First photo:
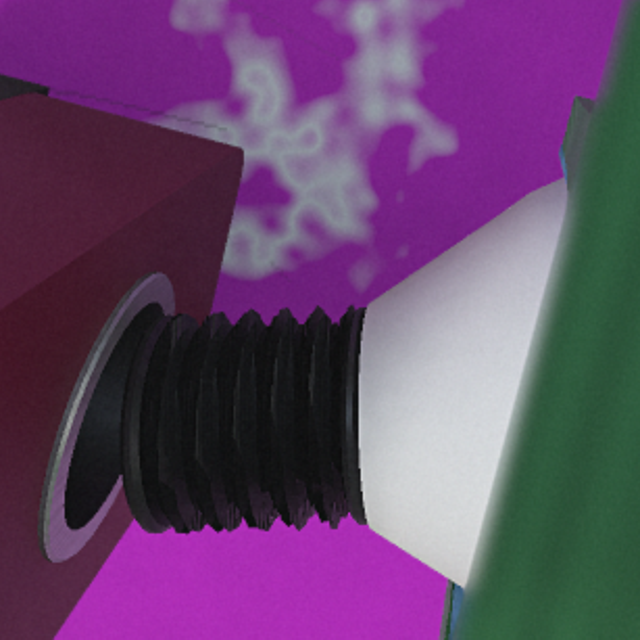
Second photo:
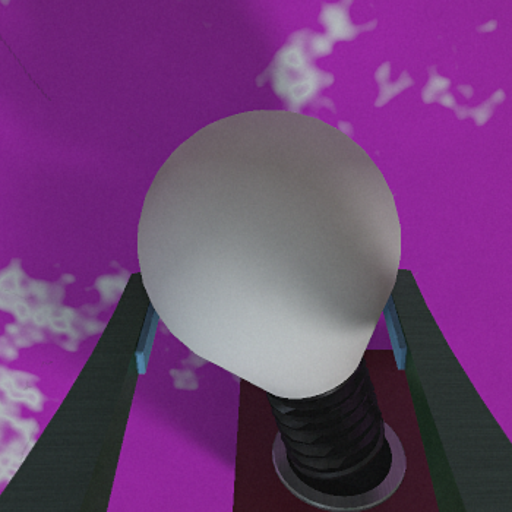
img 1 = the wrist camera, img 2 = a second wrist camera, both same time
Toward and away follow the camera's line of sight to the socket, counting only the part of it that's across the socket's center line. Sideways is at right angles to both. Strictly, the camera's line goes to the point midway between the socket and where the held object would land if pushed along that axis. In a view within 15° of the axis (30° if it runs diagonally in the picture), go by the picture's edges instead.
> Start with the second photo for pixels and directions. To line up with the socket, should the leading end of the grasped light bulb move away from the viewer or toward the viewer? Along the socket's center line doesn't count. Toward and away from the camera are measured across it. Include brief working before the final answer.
The second photo: leading end at (336, 440), socket at (338, 451)
The first photo: leading end at (157, 421), socket at (119, 412)
Let g be the gap along the axis, d the offset away from the second photo's camera, and s the offset to the right in the second photo
s ≈ -0.7 mm
In the second photo it looks 2.4 mm out along the axis: 0.69 g + 0.72 d = 2.4
In the first photo it looks 4.5 mm out along the axis: 0.97 g + 0.23 d + 0.09 s = 4.5
Solving: g = 5.1 mm, d = -1.5 mm
Answer: Away

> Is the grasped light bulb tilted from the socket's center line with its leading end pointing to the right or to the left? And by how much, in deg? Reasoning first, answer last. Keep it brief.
Leading end at (336, 440)
50 mm back along its center line: (281, 275)
If it were straight, that would be at (347, 271)
The difference has a component of 65.8 px to the left
At about 4.42 px/mm, that's 65.8 / 4.42 = 14.9 mm
Its tail end leans asin(14.9 / 50) = 17° that way, so its leading end points to the right
Answer: 17° right
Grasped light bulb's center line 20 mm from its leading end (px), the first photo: (323, 414)
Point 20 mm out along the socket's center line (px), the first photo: (278, 453)
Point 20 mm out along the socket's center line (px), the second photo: (342, 390)
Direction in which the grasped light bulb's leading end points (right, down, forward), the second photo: [0.28, 0.90, 0.34]
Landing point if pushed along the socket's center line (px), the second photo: (335, 455)
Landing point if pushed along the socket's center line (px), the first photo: (116, 410)
